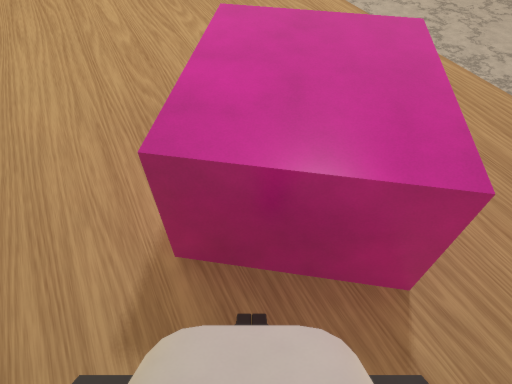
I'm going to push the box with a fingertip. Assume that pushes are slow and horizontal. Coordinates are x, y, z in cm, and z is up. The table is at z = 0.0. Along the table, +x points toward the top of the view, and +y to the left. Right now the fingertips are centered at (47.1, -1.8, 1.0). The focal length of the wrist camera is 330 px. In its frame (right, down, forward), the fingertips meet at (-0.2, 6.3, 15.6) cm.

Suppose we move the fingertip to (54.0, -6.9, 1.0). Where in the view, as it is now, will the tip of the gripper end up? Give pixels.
(335, 210)

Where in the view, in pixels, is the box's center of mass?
(305, 131)

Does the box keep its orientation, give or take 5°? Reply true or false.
false

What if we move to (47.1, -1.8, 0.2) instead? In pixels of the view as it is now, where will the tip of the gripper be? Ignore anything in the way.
(251, 330)

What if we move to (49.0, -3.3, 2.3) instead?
(283, 275)

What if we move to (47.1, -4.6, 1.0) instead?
(309, 324)

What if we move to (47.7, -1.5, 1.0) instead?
(245, 311)
